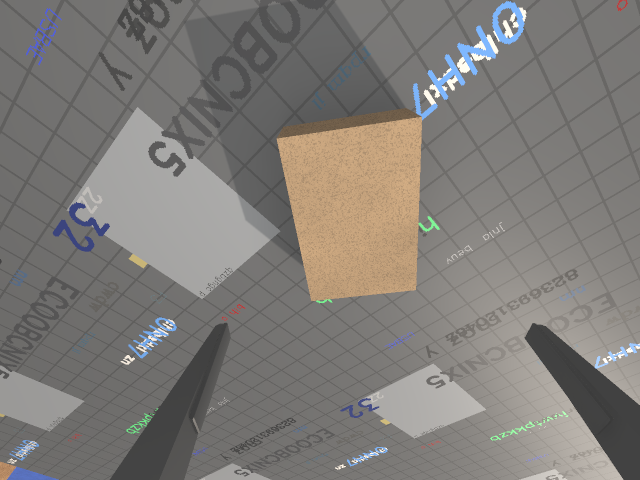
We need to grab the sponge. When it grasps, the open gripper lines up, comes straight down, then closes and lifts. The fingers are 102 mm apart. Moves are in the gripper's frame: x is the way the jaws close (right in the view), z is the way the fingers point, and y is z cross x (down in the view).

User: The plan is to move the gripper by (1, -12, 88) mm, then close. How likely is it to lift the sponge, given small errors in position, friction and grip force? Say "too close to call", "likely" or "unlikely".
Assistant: likely
